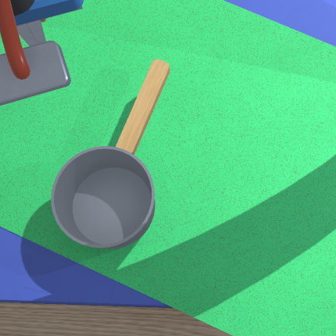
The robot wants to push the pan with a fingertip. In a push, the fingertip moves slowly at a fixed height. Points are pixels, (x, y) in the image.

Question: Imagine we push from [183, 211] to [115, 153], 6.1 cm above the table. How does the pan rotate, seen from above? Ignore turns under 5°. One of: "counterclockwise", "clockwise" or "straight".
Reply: counterclockwise
